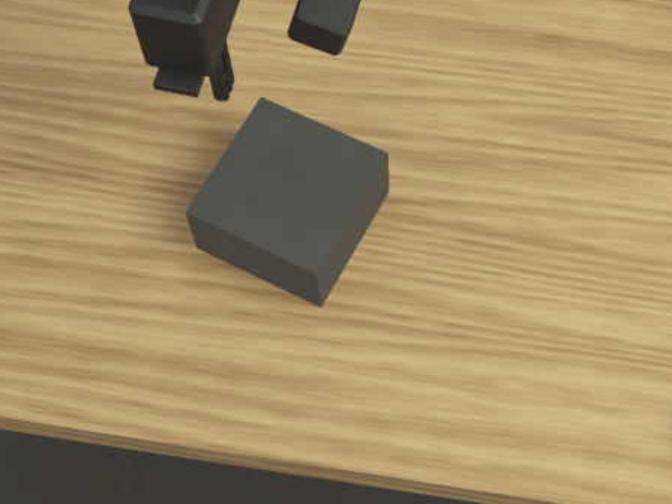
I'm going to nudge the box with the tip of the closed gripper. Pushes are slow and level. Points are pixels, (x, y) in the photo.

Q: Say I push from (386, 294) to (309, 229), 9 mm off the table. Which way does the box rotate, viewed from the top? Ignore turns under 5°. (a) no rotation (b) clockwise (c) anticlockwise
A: a
